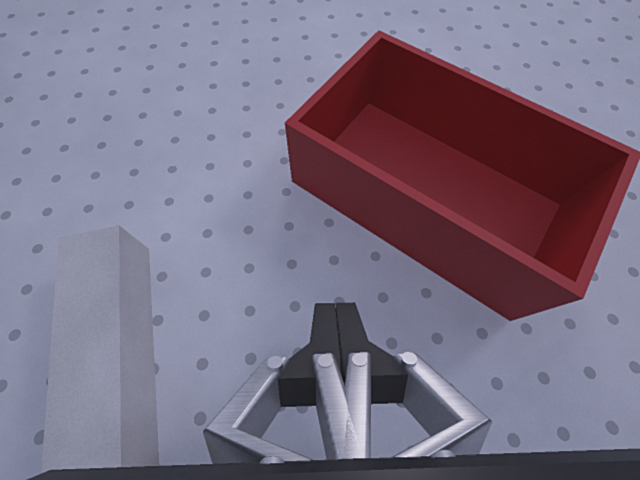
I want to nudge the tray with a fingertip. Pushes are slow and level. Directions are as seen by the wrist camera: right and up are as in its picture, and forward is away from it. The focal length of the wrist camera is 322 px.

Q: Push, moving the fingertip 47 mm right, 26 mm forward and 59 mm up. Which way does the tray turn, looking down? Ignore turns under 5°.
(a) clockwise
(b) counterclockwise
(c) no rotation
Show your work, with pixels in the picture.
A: The push goes from (334, 315) to (431, 179).
In the picture, it goes mostly up.
The center of mass is at (437, 175).
The push's line passes through the center of mass.
Pushing up, through the center of mass, slides it with almost no turn.
Answer: c

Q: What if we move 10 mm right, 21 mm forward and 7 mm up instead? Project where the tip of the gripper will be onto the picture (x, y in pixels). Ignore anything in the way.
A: (353, 289)

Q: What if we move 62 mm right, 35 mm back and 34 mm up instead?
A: (556, 226)
